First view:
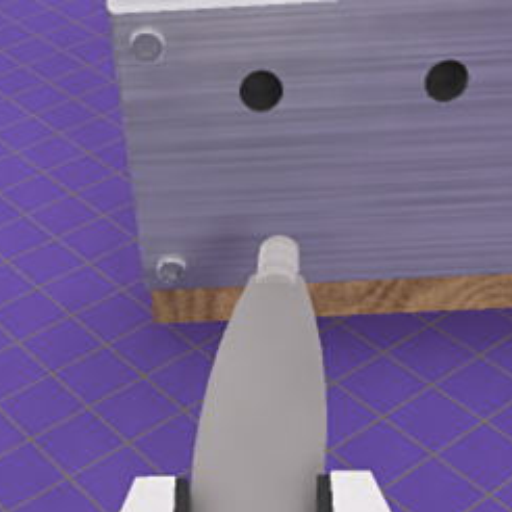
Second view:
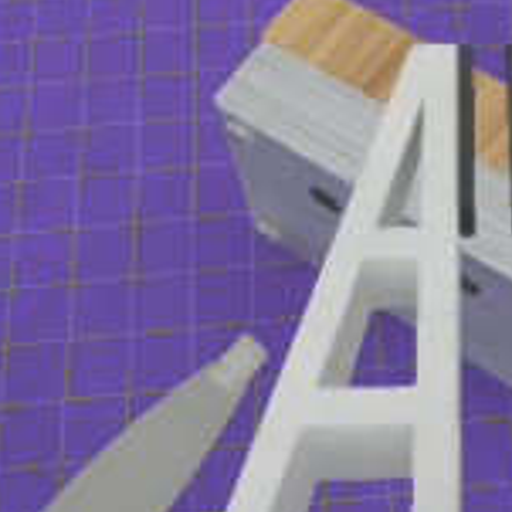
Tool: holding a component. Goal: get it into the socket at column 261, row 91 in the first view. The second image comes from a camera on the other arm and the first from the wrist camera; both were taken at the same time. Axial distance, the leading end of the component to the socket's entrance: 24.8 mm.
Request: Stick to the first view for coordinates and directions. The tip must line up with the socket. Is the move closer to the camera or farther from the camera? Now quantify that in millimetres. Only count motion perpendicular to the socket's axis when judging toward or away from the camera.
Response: 12.6 mm closer
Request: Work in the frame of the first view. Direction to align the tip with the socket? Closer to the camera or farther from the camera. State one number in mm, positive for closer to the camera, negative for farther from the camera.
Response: 12.6
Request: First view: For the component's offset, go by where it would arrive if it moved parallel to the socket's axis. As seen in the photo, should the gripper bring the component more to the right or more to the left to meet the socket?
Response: It should bring it more to the left.
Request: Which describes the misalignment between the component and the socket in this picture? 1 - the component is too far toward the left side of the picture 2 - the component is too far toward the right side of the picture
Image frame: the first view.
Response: 2
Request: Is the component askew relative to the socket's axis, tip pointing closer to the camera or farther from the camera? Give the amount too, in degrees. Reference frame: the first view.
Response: 0.3 degrees closer
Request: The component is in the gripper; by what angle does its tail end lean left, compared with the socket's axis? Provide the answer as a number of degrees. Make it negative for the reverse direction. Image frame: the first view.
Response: 5.4
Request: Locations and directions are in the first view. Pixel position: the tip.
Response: [279, 251]
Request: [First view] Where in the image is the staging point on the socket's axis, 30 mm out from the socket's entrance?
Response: [266, 196]
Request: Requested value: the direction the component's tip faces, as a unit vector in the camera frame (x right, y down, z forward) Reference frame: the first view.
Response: [0.09, -0.75, 0.65]
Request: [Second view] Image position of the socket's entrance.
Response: [324, 200]
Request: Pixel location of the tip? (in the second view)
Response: [256, 344]
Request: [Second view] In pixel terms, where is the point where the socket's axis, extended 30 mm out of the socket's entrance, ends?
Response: [218, 338]
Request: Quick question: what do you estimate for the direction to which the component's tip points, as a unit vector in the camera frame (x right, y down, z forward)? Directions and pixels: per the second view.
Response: [0.62, -0.67, 0.41]
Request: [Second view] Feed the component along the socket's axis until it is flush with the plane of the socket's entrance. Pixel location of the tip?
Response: [338, 235]
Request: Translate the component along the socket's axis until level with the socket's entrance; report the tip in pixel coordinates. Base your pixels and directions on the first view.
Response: [274, 164]
